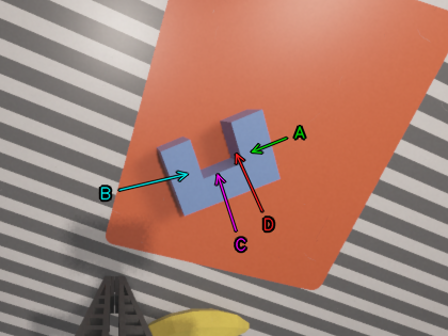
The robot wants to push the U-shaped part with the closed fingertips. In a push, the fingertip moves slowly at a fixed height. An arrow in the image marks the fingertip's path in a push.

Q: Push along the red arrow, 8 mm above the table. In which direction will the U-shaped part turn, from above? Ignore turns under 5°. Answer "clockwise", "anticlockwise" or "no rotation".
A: anticlockwise
